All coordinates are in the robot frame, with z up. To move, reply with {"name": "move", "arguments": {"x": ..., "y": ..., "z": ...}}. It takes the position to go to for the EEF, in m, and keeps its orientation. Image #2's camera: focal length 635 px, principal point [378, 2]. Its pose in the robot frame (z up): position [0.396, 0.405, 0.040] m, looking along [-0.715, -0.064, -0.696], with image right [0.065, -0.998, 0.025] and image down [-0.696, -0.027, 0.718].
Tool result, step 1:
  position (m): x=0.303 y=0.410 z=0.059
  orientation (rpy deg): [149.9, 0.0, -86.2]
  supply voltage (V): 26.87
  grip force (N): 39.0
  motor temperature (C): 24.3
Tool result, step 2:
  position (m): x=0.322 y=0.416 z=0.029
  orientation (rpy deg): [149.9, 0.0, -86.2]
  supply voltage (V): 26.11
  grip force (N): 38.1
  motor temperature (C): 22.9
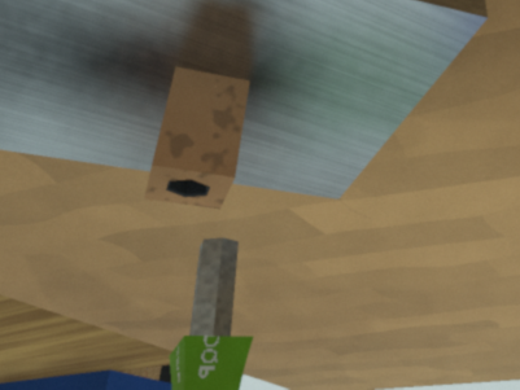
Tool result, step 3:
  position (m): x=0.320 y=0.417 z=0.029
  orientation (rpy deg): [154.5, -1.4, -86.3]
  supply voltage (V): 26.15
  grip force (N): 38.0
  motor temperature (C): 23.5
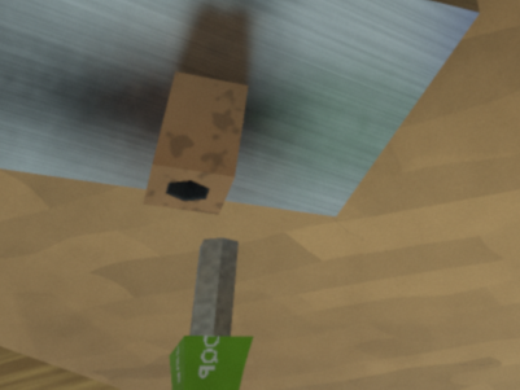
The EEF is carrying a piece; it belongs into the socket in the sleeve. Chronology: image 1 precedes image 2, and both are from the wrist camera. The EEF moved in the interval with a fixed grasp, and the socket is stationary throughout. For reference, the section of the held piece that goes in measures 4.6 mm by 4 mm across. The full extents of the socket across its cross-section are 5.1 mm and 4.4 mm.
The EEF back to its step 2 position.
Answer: {"name": "move", "arguments": {"x": 0.322, "y": 0.416, "z": 0.029}}
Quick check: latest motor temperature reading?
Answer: 23.5 C
